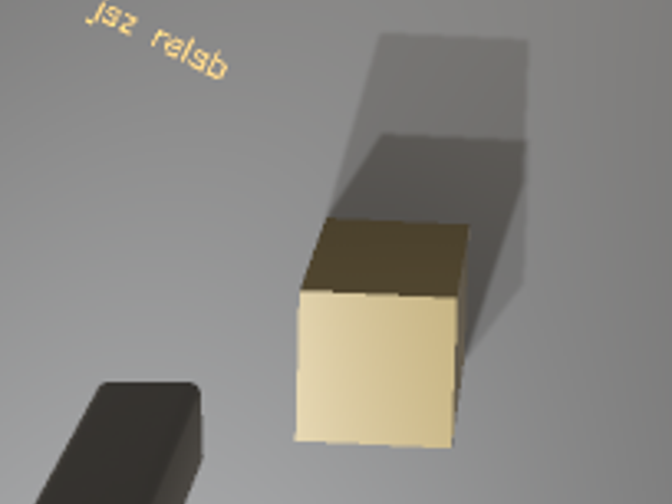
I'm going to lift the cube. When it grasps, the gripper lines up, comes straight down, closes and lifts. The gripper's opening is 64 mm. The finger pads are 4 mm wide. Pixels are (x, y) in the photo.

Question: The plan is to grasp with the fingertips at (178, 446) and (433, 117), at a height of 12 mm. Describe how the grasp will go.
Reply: It slips out as the fingers close.
